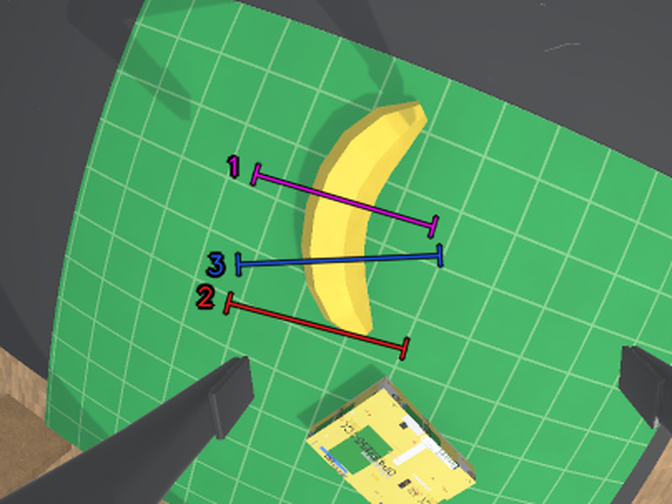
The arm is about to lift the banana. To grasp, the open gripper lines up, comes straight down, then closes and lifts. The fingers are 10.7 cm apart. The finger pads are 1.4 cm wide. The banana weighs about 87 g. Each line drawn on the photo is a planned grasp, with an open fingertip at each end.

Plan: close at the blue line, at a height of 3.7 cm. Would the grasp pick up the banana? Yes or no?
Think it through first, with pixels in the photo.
Open fingertips: [238, 264] and [439, 255]
Way in: clear.
Between the pads: nothing. They close 0.6 cm short of it.
Answer: No
